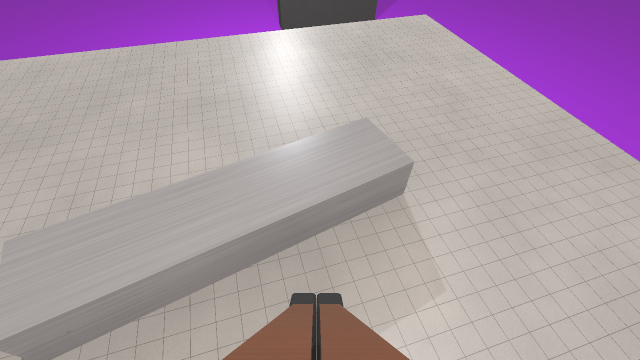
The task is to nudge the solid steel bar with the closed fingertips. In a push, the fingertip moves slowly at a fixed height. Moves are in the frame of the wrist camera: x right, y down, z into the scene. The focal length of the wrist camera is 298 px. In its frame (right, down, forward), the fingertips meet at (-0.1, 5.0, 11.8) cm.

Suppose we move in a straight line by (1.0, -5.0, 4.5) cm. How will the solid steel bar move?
It slides, and turns counterclockwise by about 15° (seen from above).

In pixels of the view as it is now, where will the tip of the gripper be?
(335, 180)

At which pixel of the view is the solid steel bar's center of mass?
(239, 213)

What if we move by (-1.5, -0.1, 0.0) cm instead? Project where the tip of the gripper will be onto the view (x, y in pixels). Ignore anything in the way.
(277, 305)

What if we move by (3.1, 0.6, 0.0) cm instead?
(395, 323)
